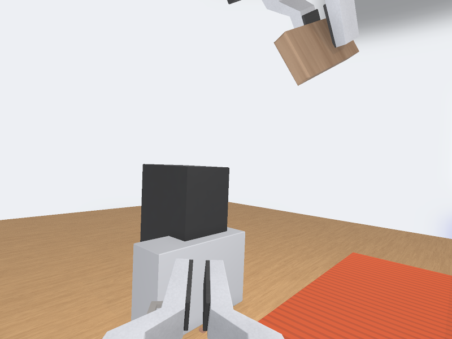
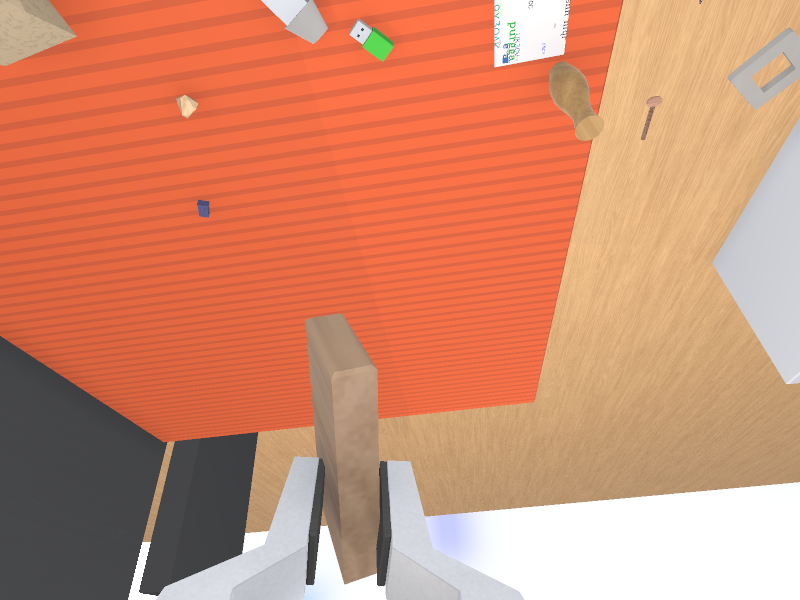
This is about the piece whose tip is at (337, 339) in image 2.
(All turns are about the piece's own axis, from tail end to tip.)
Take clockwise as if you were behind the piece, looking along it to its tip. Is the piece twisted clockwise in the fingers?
Yes

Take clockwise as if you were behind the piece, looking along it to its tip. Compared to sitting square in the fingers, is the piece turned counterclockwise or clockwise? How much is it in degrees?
17 degrees clockwise

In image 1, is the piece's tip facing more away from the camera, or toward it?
Toward

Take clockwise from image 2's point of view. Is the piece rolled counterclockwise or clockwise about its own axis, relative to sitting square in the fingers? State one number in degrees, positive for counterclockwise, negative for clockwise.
17
